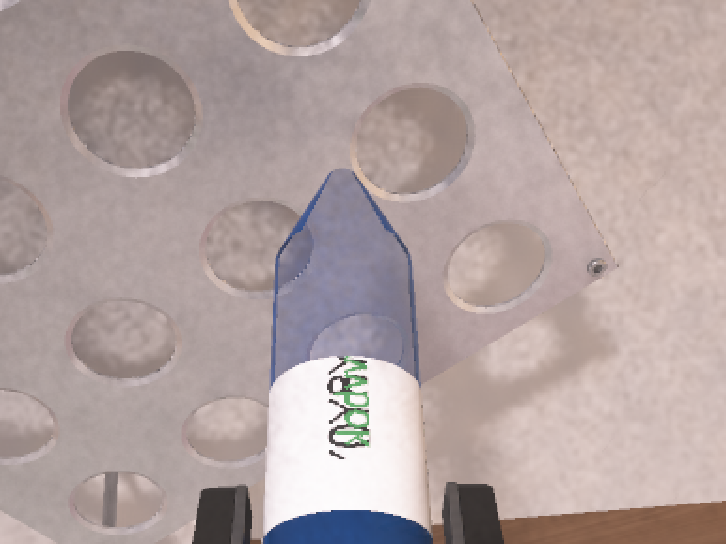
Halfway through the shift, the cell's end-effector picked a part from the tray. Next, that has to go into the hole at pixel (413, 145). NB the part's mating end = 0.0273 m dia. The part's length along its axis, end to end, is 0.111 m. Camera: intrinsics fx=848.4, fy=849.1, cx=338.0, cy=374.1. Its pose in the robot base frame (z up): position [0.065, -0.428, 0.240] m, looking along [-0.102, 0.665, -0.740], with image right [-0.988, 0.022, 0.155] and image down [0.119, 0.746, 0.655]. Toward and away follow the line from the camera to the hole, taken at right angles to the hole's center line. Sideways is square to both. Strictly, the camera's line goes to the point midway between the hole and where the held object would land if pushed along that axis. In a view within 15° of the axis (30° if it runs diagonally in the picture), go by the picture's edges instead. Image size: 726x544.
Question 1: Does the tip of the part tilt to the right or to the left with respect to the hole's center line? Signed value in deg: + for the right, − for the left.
13
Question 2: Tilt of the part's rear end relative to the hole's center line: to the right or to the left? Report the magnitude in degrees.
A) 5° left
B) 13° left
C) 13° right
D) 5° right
B
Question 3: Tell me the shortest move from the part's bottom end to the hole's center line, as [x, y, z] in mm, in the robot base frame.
[-22.2, 7.8, 0.0]
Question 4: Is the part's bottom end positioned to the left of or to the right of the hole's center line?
left
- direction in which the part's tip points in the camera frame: [-0.01, -0.84, 0.55]
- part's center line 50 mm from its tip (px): (345, 375)
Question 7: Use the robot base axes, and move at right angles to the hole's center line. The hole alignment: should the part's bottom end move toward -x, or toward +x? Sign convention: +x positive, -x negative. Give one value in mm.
-22
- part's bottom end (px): (342, 180)
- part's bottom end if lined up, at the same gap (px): (440, 202)
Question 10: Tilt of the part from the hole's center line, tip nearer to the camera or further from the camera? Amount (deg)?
nearer, 11°
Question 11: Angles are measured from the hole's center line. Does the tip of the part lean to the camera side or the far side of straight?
It leans to the camera side, by 11°.
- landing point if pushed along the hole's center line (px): (323, 123)
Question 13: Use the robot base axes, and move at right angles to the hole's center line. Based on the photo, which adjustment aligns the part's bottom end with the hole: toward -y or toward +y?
+y
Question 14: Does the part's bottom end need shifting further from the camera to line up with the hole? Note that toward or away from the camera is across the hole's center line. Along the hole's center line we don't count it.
yes
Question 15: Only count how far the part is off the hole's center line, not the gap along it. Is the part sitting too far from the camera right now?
No
